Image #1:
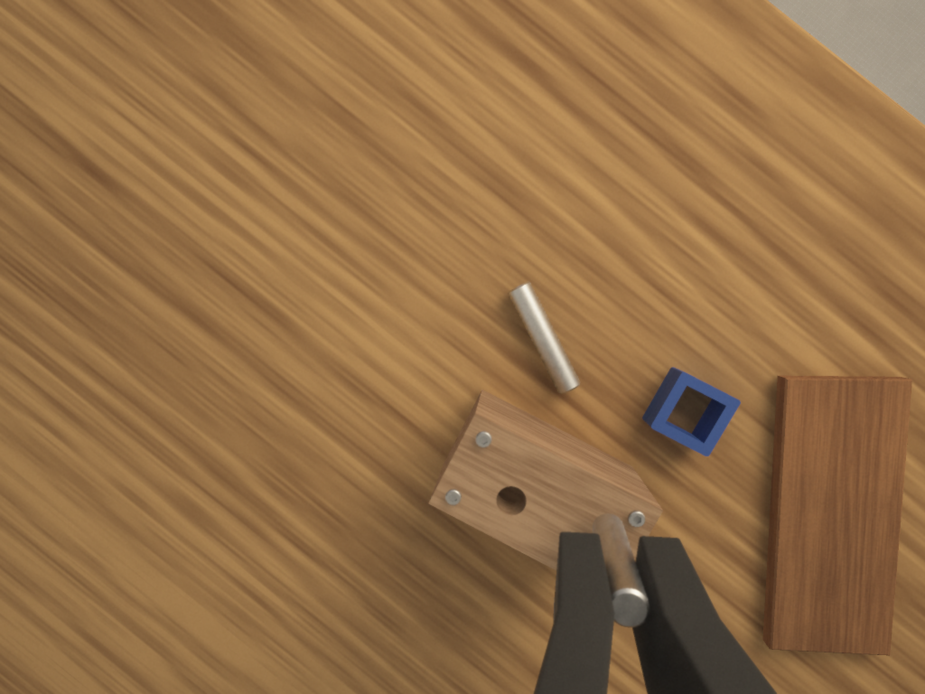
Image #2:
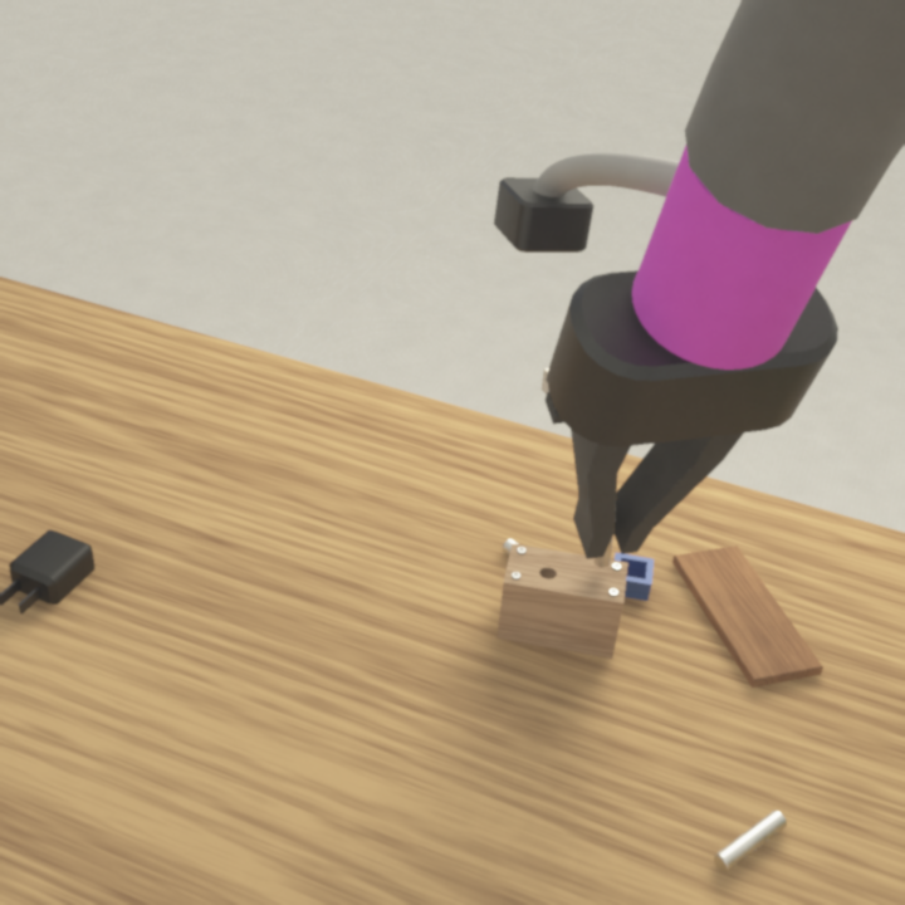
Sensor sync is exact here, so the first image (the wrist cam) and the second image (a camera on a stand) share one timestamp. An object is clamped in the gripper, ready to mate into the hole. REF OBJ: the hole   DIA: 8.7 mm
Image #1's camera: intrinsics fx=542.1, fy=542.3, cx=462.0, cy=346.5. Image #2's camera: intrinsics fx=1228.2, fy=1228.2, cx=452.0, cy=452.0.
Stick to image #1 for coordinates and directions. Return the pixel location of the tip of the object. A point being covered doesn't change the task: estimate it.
(607, 527)
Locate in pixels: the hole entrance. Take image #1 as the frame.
(511, 500)
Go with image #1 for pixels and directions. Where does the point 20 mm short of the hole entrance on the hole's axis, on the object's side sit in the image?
(511, 531)
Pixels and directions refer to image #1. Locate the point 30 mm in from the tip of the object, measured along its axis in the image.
(622, 585)
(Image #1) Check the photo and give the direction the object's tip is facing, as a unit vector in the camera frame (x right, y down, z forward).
[0.16, -0.10, 0.98]
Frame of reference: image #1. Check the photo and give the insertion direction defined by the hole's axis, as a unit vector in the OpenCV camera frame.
[0.09, -0.10, 0.99]
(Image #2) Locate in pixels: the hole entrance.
(548, 573)
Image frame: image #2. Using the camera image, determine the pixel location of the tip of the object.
(601, 562)
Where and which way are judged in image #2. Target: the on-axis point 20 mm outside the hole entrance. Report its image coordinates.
(552, 543)
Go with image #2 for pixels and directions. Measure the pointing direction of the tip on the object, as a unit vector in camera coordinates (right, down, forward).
[0.01, 0.79, 0.61]
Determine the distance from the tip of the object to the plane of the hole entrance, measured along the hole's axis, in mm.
5.8 mm
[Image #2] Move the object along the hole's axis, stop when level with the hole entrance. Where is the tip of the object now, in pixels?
(600, 571)
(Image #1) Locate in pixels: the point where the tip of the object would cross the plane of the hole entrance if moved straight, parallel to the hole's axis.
(604, 518)
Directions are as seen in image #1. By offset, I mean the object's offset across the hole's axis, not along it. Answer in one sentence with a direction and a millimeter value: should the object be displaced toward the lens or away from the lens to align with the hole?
It should be displaced 10.1 mm toward the lens.
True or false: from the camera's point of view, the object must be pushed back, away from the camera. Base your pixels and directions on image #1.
False
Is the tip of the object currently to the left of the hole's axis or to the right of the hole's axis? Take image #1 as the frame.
Right
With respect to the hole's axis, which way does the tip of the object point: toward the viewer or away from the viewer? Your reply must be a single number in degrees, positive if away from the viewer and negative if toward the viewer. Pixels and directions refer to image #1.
+1
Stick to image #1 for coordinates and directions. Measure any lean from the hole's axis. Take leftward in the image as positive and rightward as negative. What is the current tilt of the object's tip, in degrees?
-4°
